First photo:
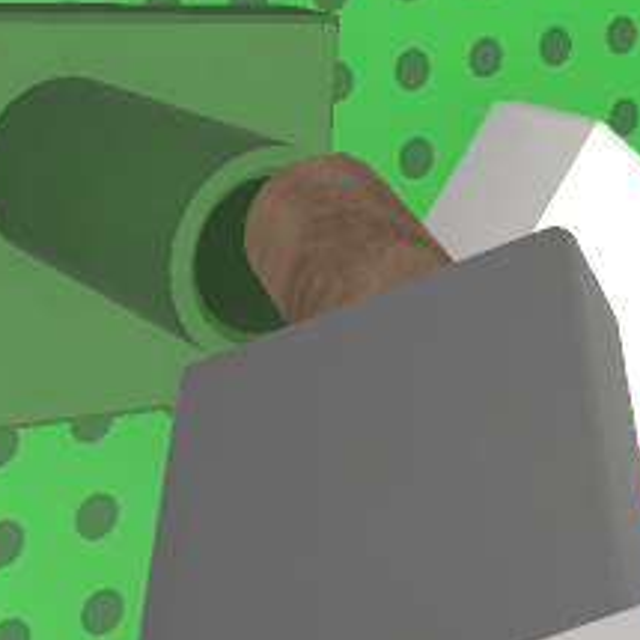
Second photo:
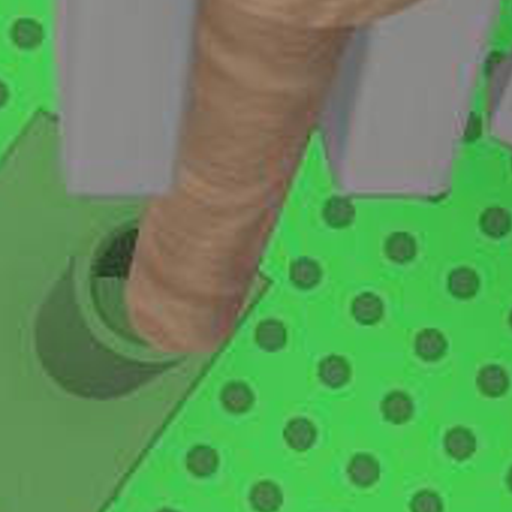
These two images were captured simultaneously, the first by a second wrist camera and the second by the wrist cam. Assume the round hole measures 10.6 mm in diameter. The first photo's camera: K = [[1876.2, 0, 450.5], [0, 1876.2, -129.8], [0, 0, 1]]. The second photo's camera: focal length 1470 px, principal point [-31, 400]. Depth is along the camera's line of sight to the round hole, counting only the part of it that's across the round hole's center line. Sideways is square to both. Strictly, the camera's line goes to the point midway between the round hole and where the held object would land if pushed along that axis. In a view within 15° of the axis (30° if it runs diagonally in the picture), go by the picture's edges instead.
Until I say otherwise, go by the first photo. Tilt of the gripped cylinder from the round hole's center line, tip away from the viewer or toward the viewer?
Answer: Away

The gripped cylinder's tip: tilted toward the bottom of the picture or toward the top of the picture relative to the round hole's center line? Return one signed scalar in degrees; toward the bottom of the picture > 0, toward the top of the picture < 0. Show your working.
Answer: Tip at [319, 225]
10 mm back along its center line: [371, 295]
If it were straight, that would be at [404, 258]
The difference has a component of 46.1 px toward the bottom of the picture
At about 17.06 px/mm, that's 46.1 / 17.06 = 2.7 mm
Its back end leans asin(2.7 / 10) = 16° that way, so its tip points toward the top of the picture
So: -16

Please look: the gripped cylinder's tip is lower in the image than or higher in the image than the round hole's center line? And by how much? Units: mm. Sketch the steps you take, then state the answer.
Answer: Tip at [319, 225], round hole at [271, 256]
Gap along the axis ≈ 4.1 mm
Pushed straight in, it lands at [288, 213]
Its miss has a component of 46.3 px toward the top of the picture
Scale that way ≈ 15.45 px/mm
Offset = 46.3 / 15.45 = 3.0 mm
So: 3.0 mm higher
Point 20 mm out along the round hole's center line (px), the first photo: [441, 331]
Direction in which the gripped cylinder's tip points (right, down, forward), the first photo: [-0.37, -0.24, 0.90]
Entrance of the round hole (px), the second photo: [154, 281]
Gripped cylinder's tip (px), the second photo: [182, 301]
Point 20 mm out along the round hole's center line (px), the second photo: [202, 235]
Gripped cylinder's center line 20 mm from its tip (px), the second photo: [218, 184]
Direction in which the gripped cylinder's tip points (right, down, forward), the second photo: [0.00, 0.37, 0.93]
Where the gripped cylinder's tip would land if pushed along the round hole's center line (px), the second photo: [173, 309]
